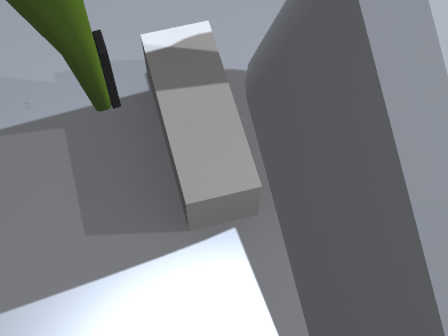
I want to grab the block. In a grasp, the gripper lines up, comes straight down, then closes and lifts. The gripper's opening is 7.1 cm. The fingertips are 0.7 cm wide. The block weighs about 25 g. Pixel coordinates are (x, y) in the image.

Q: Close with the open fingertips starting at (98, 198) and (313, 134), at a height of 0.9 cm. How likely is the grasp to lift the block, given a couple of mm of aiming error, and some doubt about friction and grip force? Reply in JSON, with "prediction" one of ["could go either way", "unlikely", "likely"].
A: {"prediction": "likely"}
